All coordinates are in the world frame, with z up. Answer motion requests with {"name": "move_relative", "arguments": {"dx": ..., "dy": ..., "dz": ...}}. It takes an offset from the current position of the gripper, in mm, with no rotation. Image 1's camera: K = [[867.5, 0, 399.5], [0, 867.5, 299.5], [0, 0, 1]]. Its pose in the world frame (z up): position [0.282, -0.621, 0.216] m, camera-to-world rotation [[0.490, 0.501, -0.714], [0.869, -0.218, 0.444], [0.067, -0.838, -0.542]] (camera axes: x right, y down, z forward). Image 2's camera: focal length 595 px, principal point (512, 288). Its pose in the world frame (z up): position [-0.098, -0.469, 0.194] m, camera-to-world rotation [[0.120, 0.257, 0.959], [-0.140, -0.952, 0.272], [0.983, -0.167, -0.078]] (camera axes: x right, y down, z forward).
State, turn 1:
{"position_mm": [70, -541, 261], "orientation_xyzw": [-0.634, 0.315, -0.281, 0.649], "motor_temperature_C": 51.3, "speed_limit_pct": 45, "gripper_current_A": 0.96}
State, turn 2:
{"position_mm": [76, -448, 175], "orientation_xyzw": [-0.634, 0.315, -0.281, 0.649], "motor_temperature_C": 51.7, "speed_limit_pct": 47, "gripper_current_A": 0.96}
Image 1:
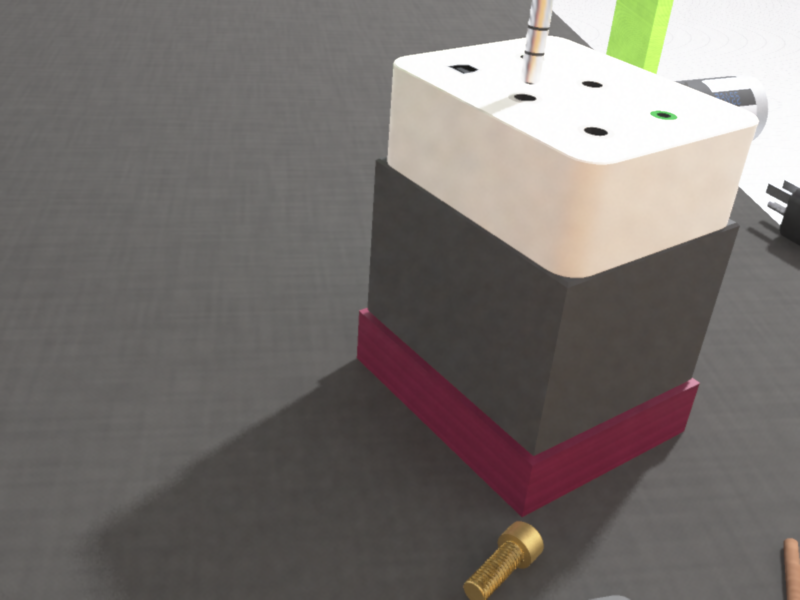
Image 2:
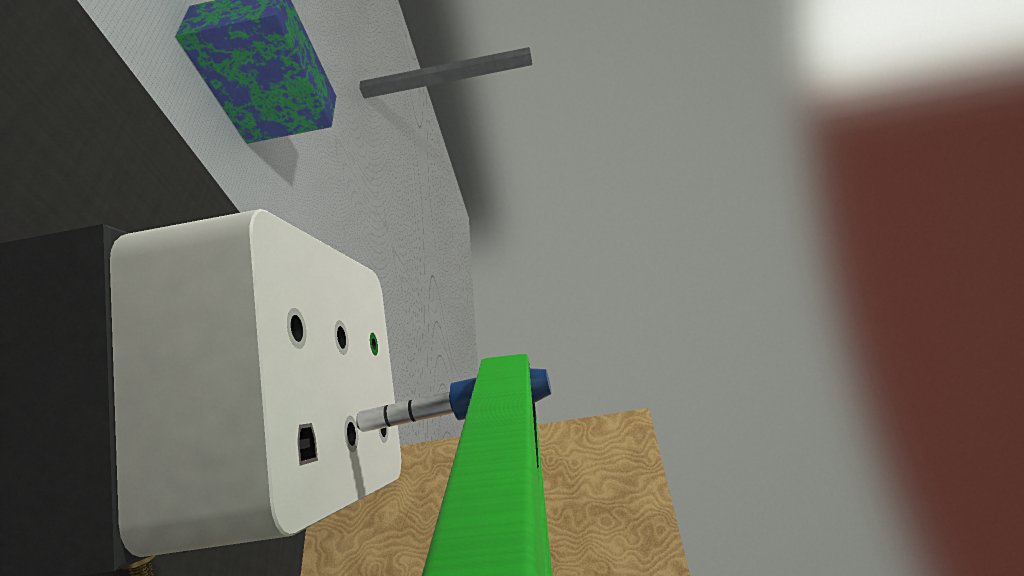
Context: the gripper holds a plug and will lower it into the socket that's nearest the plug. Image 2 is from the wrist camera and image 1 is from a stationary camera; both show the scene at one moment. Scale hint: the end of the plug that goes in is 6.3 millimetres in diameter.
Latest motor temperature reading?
51.7 C

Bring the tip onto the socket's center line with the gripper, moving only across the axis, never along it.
{"name": "move_relative", "arguments": {"dx": 3, "dy": -3, "dz": 0}}
